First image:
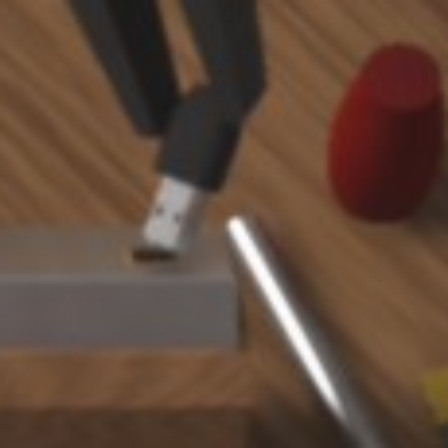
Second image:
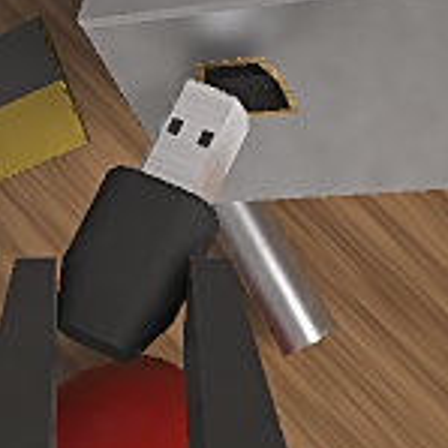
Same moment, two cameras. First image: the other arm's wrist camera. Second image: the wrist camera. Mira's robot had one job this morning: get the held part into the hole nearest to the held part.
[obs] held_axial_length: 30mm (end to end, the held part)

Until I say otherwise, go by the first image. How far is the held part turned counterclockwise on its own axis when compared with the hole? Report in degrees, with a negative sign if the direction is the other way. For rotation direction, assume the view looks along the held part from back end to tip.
-23
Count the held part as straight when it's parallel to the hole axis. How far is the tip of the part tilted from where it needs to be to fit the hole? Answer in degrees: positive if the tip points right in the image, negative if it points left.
-18°
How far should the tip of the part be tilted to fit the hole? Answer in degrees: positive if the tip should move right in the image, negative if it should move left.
+18°
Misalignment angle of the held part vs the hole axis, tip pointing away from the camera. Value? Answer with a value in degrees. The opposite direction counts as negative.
-8
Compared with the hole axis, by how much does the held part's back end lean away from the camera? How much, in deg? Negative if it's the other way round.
+8
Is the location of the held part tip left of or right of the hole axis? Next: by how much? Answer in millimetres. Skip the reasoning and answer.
right, 2.1 mm
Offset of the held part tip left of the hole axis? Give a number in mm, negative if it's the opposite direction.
-2.1
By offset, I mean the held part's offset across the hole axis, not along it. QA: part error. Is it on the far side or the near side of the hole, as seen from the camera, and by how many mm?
Near side, 1.8 mm
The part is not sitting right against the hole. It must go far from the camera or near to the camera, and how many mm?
Far from the camera, by 1.8 mm.
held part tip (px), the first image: (164, 243)
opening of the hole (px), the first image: (153, 256)
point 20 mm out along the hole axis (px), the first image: (154, 150)
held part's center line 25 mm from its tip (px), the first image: (209, 113)
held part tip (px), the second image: (214, 101)
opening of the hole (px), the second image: (242, 89)
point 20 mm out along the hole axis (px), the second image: (208, 240)
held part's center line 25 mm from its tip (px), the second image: (111, 304)
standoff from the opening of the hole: 3.0 mm
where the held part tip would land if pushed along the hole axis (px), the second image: (219, 80)
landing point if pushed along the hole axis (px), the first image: (164, 259)
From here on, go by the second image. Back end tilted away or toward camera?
away
